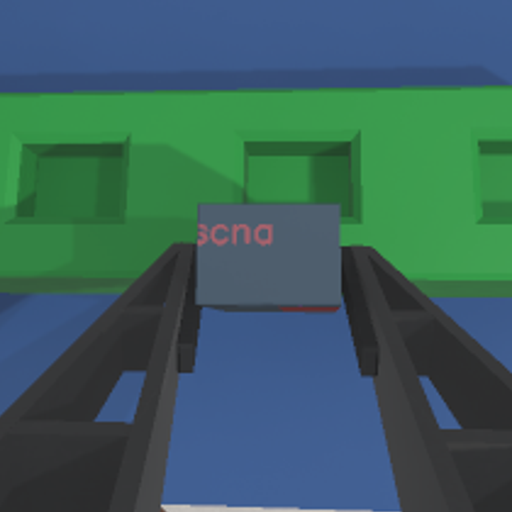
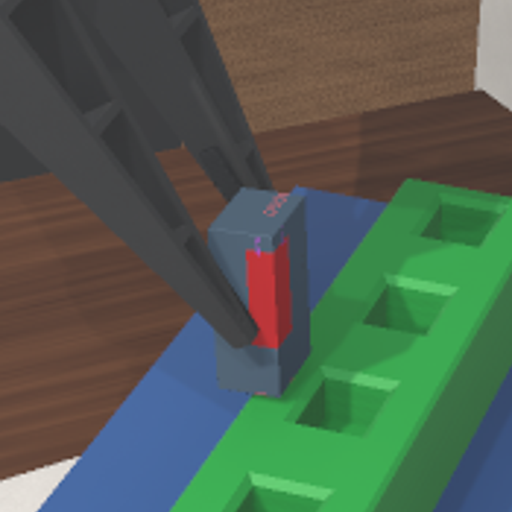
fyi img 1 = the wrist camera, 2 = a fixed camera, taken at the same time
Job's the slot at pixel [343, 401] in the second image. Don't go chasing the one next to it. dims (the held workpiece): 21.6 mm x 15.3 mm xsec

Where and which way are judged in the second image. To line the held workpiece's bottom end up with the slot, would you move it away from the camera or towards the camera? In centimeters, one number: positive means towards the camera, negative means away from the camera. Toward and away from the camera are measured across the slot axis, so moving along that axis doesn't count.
1.0
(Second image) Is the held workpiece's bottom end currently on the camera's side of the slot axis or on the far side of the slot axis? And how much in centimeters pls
1.0 cm to the far side
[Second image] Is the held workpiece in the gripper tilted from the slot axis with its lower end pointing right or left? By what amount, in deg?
3.2 degrees right
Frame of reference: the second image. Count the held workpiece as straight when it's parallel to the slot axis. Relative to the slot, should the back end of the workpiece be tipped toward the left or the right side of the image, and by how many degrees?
Toward the right side, 3.2 degrees
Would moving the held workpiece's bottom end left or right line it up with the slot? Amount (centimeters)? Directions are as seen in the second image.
1.8 cm right
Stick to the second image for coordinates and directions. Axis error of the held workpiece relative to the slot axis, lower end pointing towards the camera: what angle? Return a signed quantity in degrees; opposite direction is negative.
1.0
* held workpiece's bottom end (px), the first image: (280, 273)
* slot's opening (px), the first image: (296, 176)
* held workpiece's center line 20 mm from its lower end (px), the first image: (275, 265)
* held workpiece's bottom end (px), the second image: (265, 371)
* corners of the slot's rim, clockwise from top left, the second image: (325, 370), (391, 384), (361, 432), (293, 418)
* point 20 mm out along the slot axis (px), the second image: (345, 325)
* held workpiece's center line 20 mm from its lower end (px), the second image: (261, 294)
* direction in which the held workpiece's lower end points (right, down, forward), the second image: [0.00, 0.80, 0.60]
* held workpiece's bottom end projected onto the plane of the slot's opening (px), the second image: (265, 377)
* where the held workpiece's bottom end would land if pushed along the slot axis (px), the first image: (280, 274)
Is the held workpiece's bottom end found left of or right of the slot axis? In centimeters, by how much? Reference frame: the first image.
0.4 cm left
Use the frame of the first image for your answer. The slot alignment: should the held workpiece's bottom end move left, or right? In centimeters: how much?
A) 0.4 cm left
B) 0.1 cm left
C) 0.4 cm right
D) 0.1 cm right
C
